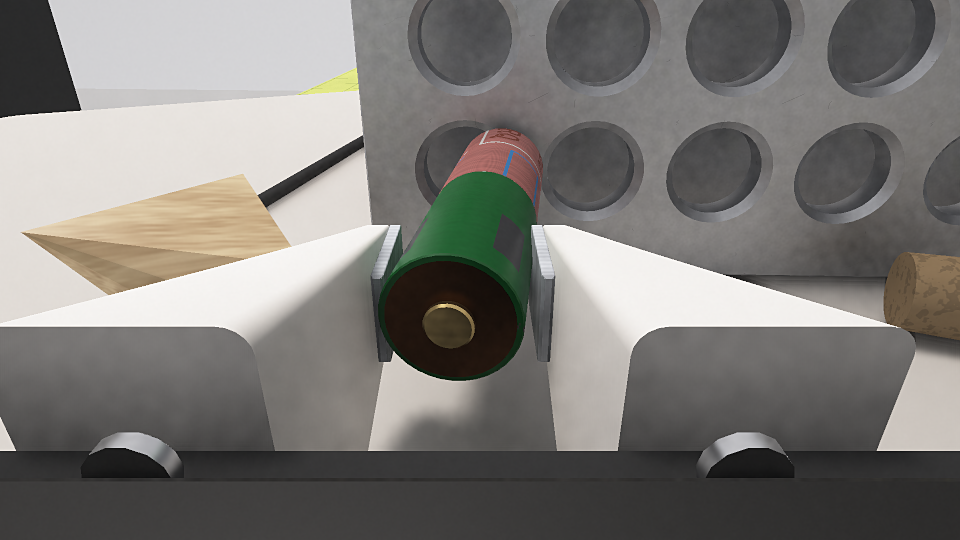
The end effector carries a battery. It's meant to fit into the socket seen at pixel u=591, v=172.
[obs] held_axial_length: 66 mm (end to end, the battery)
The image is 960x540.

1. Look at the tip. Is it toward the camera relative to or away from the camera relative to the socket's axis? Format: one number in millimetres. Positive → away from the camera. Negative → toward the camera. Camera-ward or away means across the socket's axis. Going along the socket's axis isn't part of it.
-7.1

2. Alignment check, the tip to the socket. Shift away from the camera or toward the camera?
away

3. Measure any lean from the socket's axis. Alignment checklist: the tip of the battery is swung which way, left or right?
right

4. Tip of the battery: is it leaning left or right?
Right.

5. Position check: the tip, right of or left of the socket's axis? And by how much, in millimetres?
19.3 mm left

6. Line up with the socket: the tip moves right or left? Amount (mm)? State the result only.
19.3 mm right
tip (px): [502, 168]
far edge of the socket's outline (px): [599, 212]
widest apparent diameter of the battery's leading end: 81 px
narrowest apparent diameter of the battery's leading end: 78 px
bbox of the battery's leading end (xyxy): [462, 128, 542, 206]
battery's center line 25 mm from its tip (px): [488, 207]
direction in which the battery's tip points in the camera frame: [0.13, -0.44, 0.89]
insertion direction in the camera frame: [0.04, -0.44, 0.90]
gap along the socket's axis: 3.0 mm
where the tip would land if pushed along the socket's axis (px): [502, 165]
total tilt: 5 degrees
